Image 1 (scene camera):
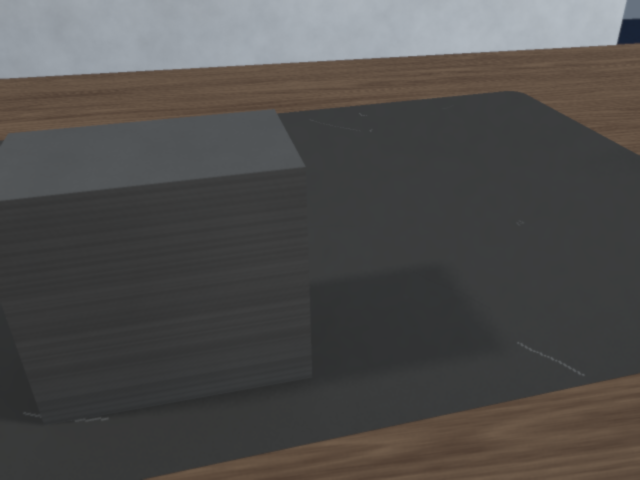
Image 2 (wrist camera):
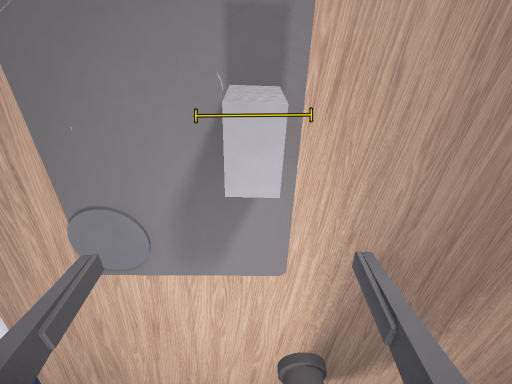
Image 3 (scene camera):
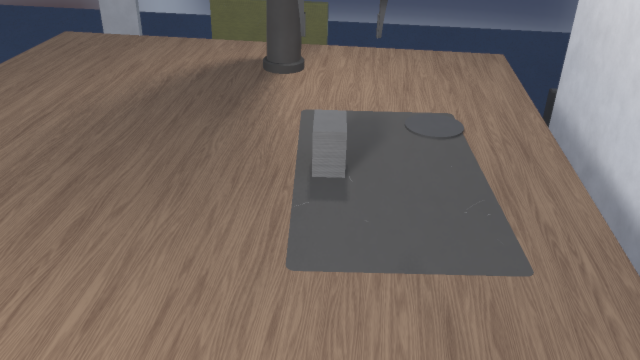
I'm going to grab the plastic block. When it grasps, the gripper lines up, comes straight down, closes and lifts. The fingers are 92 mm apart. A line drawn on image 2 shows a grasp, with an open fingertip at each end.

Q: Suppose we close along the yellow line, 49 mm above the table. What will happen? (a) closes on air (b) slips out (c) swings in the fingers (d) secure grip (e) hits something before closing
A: d
